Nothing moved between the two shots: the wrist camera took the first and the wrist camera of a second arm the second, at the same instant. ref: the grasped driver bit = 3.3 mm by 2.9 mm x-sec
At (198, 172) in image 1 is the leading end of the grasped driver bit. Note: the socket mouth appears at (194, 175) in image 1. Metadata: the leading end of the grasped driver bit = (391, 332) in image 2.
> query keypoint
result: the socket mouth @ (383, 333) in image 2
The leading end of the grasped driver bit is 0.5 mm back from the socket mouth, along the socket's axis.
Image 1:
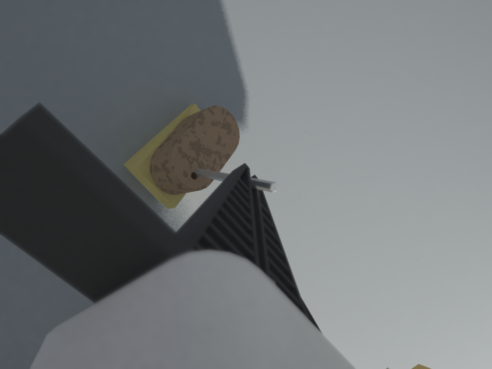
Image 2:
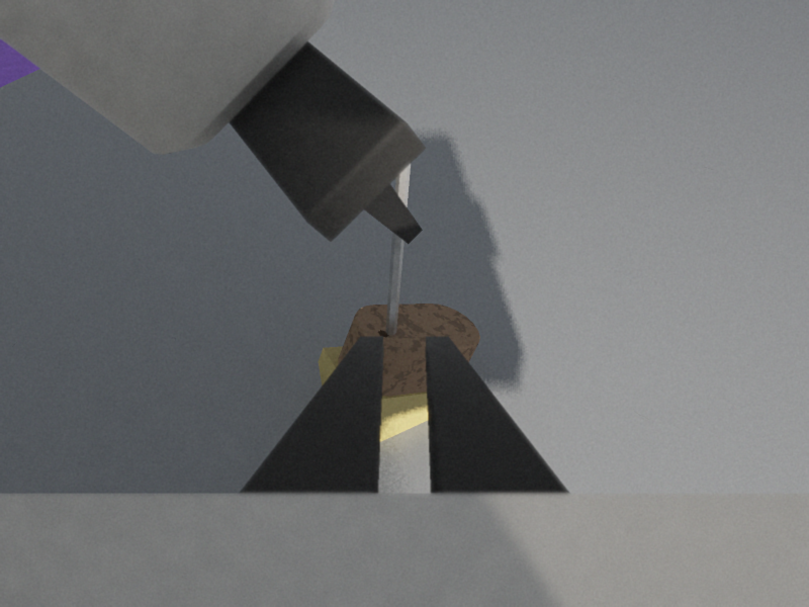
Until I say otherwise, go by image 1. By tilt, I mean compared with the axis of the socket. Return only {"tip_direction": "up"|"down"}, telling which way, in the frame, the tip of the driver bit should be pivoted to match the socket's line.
{"tip_direction": "down"}
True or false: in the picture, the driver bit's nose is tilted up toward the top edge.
True
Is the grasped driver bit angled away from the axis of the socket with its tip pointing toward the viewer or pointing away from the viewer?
away
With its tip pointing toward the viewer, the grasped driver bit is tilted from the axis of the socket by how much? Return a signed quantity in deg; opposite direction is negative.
-16
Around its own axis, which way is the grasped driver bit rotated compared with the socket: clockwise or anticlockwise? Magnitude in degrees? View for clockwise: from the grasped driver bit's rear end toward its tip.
Unclear from this view: somewhere between 16 degrees clockwise and 14 degrees anticlockwise. I'd look again from closer, or from another side.
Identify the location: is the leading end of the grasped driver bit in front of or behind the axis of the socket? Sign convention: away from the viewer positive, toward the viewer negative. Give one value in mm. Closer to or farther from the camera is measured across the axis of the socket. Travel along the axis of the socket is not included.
2
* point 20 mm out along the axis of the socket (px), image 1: (224, 168)
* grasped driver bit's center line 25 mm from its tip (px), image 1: (224, 177)
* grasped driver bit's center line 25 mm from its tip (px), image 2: (395, 267)
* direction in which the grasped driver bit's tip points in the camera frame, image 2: [-0.07, 0.75, 0.66]
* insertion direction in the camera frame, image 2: [-0.34, 0.80, 0.49]
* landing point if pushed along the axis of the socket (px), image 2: (390, 333)
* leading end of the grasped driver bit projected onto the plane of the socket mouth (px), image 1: (197, 172)
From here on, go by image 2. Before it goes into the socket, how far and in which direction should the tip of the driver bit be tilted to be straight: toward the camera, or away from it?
13° toward the camera
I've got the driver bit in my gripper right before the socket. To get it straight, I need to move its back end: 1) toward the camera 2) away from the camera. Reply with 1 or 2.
2
